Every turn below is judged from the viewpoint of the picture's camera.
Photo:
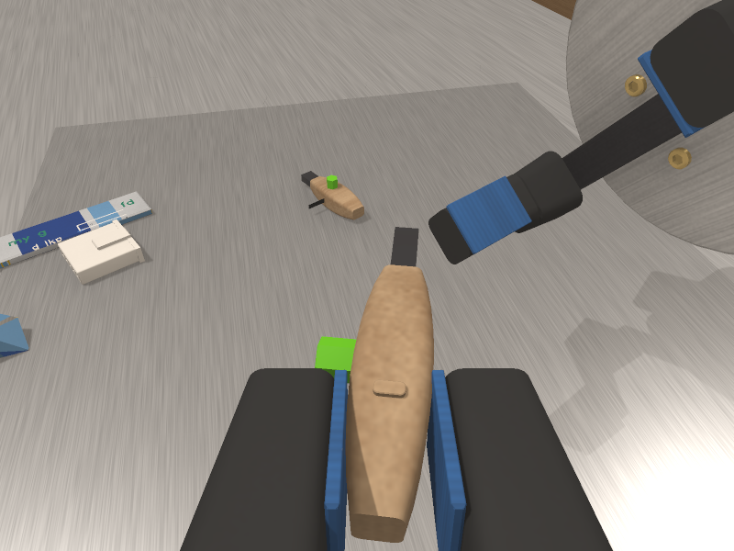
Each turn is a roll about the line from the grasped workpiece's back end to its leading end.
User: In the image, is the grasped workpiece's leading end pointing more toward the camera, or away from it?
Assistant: Away
